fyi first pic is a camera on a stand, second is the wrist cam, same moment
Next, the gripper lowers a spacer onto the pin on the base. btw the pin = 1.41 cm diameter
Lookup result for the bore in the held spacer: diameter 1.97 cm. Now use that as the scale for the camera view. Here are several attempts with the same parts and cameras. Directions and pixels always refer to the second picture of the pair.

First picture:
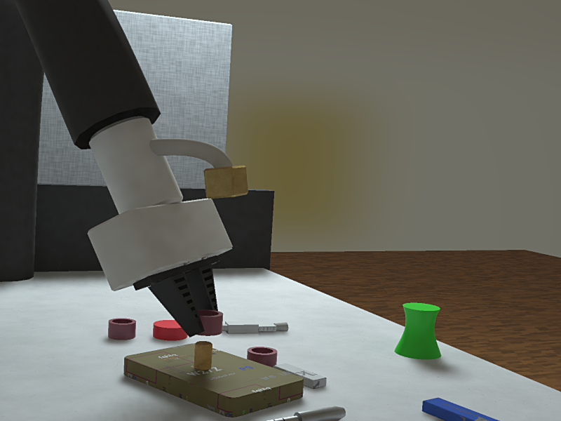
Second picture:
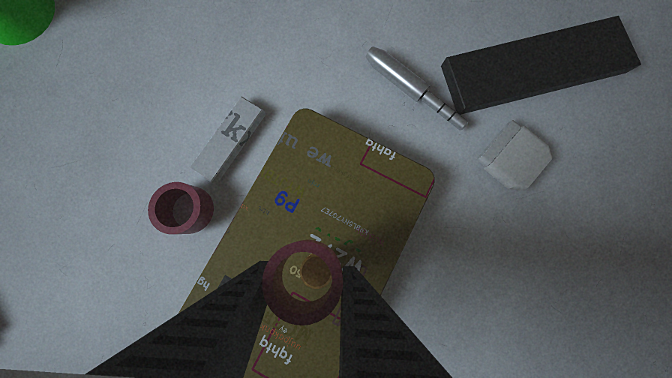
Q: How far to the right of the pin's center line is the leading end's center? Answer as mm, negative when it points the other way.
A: -2.7

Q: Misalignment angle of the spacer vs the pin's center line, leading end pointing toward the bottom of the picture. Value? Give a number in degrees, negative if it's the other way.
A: 0

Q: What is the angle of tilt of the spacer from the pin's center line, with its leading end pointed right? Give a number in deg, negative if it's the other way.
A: 0

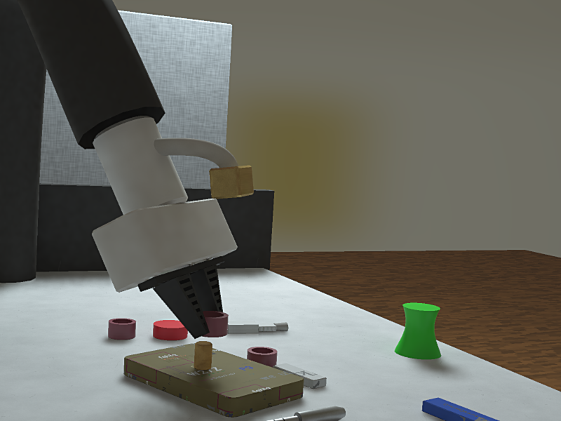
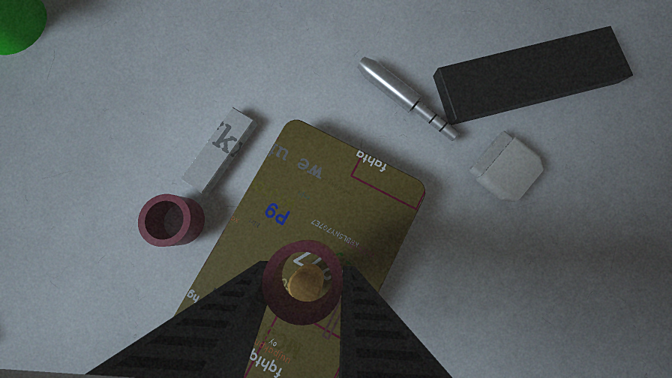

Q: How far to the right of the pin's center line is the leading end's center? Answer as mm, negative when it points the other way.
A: 2.1

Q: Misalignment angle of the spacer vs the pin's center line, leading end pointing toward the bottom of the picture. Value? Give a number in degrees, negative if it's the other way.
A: 0

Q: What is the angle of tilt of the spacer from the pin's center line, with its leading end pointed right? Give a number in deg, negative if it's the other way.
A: 0
